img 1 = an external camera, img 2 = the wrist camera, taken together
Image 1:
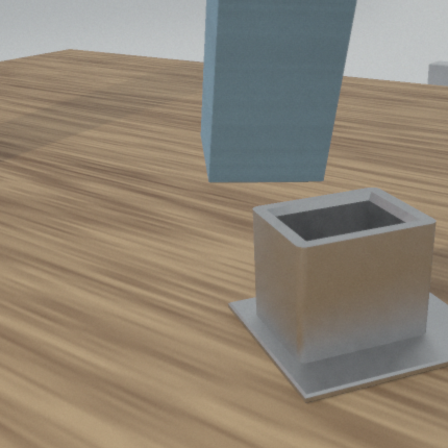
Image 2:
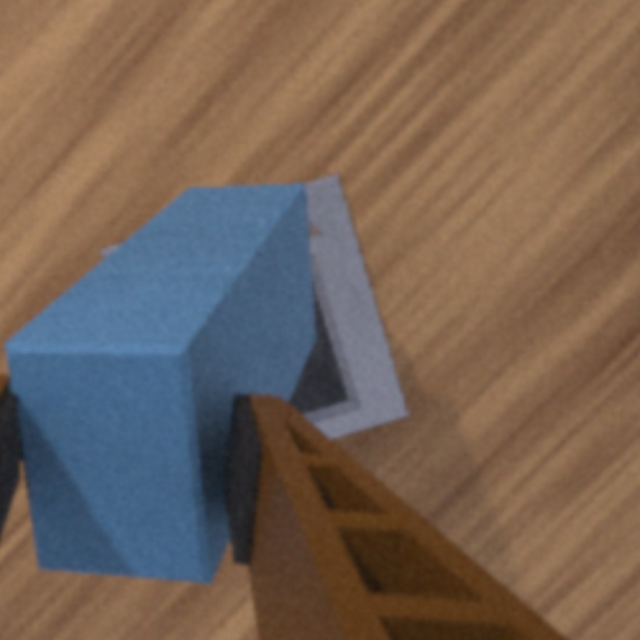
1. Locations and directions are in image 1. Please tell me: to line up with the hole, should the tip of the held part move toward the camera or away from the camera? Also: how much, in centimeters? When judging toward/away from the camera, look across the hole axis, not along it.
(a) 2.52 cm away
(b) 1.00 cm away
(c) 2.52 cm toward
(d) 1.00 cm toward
b
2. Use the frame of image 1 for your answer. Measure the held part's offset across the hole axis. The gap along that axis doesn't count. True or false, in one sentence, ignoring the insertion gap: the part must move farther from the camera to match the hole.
True, it must move farther from the camera.
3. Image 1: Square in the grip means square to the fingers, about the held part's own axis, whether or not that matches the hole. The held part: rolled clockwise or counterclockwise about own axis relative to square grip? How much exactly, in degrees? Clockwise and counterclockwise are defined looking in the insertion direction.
Counterclockwise, 10.8°
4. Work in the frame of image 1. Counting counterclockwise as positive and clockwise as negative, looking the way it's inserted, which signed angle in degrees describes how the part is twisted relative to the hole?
-12.9°
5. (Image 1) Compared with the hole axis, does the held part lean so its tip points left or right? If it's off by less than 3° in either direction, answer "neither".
Left
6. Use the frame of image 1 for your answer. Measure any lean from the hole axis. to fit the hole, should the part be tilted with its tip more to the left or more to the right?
right
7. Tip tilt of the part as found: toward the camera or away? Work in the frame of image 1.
As found, the tip is tilted 16.2° away from the camera.
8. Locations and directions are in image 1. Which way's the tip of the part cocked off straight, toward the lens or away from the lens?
Away
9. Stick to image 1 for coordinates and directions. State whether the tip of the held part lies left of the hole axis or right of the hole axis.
Left
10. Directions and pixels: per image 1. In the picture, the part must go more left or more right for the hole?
More right
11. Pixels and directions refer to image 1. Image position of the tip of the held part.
[260, 160]
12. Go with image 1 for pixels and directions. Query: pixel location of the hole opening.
[341, 214]
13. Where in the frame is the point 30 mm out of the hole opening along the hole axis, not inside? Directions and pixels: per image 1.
[343, 112]
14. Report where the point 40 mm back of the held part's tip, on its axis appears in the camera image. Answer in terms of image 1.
[276, 15]
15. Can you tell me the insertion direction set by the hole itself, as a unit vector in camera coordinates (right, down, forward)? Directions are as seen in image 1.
[0.04, 0.88, 0.48]
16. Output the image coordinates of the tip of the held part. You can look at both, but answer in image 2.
[253, 261]
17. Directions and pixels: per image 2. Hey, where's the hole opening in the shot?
[276, 352]
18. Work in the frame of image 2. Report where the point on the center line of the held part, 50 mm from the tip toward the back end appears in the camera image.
[185, 356]
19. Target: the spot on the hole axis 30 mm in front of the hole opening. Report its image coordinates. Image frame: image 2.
[293, 396]
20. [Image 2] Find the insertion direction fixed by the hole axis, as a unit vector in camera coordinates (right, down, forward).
[0.00, -0.19, 0.98]
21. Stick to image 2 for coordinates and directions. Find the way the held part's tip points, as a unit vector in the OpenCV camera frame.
[0.29, -0.28, 0.91]
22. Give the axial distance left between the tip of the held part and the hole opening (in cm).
1.98 cm
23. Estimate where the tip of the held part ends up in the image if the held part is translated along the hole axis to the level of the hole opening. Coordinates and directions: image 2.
[244, 243]
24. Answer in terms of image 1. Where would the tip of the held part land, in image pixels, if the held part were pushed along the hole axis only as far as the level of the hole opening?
[262, 227]
